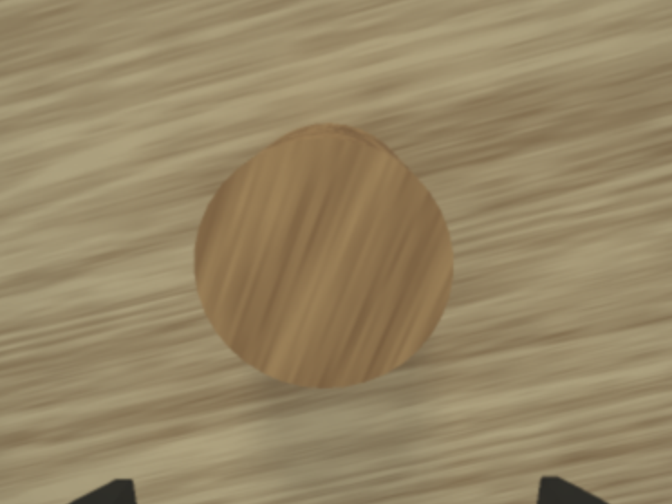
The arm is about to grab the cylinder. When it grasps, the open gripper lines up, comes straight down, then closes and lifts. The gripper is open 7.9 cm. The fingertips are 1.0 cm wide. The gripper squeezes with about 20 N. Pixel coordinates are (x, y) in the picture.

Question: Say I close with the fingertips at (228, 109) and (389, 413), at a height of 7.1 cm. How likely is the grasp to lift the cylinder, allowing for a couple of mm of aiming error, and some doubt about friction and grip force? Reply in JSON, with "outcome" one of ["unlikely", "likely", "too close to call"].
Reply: {"outcome": "unlikely"}
